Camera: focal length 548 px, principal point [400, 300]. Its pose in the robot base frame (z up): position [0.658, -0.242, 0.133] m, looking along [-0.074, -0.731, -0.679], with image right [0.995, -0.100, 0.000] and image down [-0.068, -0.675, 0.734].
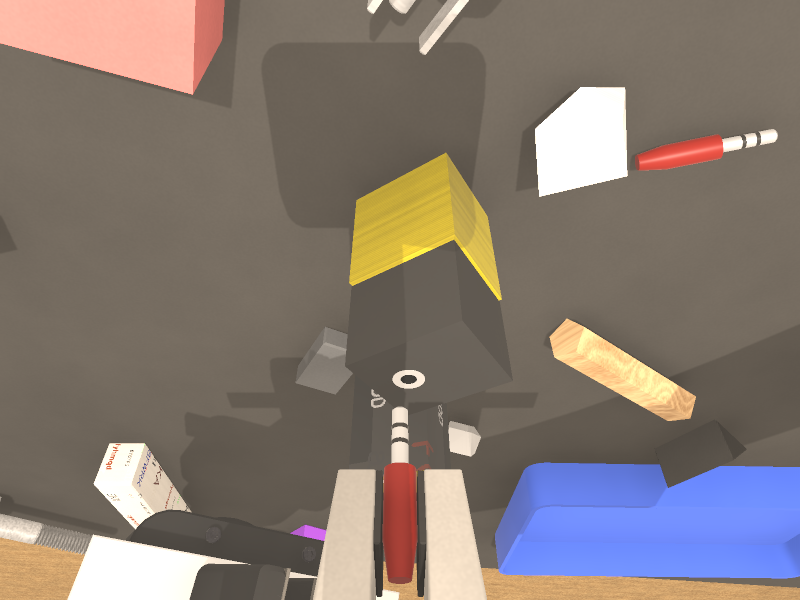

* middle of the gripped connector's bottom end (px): [400, 409]
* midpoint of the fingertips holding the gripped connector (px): [399, 499]
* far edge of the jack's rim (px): [408, 383]
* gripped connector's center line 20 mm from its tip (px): [400, 498]
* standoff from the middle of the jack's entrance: 7.7 mm
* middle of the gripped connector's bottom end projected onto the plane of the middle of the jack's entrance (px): [400, 380]
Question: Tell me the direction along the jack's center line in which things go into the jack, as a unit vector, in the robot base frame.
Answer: [0.00, 0.00, -1.00]
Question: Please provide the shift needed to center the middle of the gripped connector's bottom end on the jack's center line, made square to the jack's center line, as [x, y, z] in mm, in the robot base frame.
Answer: [2.0, 0.1, 0.0]
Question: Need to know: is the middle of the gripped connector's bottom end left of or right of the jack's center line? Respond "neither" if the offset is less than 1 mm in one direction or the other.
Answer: left
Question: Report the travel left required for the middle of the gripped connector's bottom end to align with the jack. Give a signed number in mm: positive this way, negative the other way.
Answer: -2.0
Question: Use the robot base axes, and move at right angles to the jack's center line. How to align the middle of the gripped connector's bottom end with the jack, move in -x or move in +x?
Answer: +x
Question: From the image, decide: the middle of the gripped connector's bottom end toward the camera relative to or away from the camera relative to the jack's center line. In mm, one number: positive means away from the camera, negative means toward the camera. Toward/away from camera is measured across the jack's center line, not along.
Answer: +0.3
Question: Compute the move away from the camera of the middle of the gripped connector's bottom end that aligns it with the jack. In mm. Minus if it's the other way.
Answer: -0.3
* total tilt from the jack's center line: 0 degrees
